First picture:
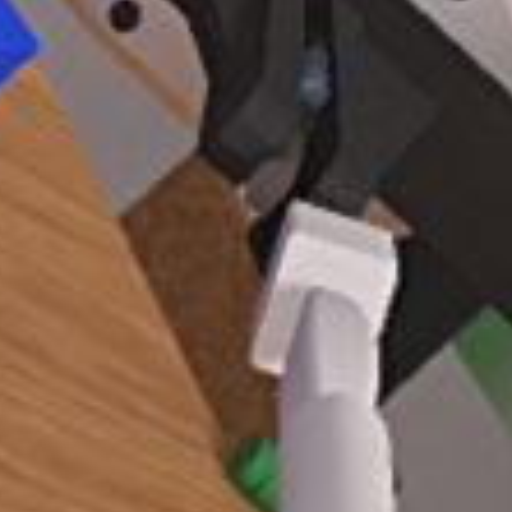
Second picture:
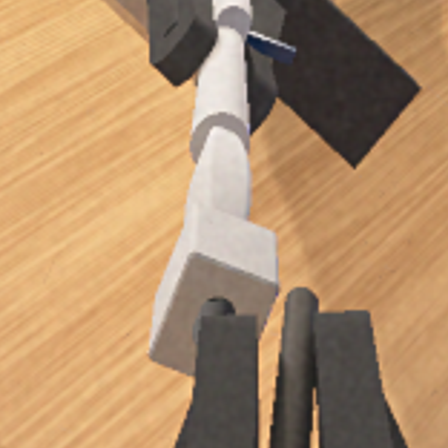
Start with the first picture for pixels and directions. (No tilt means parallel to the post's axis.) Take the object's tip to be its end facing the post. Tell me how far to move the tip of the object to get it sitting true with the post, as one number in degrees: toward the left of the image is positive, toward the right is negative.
-5°
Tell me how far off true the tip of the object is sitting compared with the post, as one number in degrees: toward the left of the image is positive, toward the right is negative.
5°
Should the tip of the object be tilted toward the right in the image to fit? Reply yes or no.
yes
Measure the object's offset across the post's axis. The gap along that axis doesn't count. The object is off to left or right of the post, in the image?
Right
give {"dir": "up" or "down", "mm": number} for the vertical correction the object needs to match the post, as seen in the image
{"dir": "up", "mm": 7.5}
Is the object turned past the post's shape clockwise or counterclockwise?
counterclockwise
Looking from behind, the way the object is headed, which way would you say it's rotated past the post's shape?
Counterclockwise.
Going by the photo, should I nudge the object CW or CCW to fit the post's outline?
Nudge it 24° CW.
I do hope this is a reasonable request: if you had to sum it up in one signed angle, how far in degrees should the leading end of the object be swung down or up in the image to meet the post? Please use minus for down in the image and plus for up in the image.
-5°
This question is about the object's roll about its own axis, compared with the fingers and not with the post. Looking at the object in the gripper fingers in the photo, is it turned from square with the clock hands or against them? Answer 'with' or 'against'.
with
